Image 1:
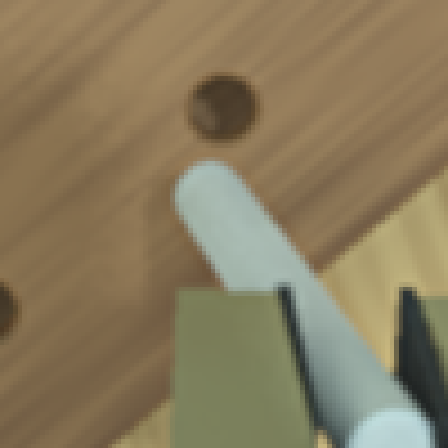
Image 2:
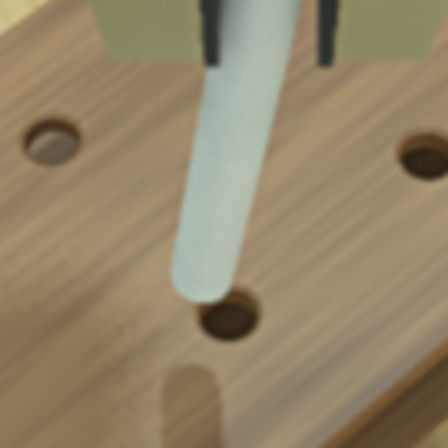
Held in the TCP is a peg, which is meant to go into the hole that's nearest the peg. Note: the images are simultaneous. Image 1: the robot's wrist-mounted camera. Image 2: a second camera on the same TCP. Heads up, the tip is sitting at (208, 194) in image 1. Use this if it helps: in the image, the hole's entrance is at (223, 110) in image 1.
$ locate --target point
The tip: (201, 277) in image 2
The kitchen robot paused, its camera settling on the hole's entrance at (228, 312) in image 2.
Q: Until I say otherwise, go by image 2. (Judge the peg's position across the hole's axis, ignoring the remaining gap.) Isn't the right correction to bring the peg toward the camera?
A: No

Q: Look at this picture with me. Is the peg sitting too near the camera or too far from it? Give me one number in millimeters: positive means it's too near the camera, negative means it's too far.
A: +3 mm

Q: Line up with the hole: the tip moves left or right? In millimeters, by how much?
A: 2 mm right

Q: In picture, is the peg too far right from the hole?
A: No
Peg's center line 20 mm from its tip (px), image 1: (265, 275)
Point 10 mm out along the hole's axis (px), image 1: (232, 141)
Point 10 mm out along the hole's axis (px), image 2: (226, 263)
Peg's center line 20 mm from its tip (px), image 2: (227, 157)
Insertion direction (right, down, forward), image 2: [0.00, 0.41, 0.91]
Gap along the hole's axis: 14 mm
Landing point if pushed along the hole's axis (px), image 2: (206, 344)
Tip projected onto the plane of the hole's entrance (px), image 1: (197, 148)

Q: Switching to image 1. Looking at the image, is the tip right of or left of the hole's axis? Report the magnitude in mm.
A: 3 mm left

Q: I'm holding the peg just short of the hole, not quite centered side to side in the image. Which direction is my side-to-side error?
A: Leftward.
